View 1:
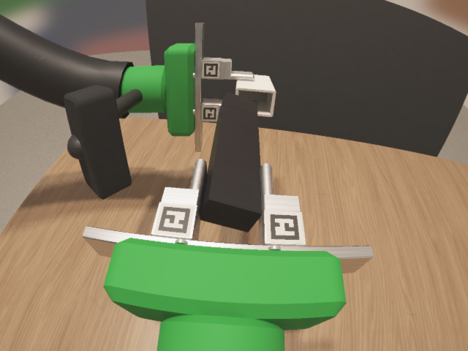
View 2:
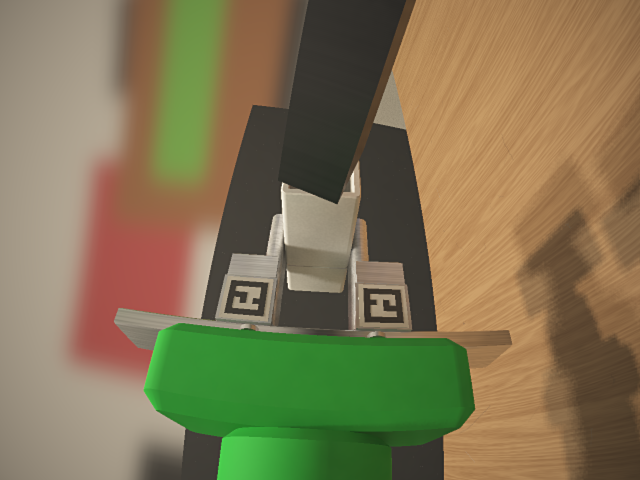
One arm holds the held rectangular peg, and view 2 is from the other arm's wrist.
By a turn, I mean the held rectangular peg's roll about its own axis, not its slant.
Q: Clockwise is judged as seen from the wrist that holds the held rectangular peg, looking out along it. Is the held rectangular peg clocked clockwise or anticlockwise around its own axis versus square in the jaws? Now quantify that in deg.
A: Clockwise, 18°
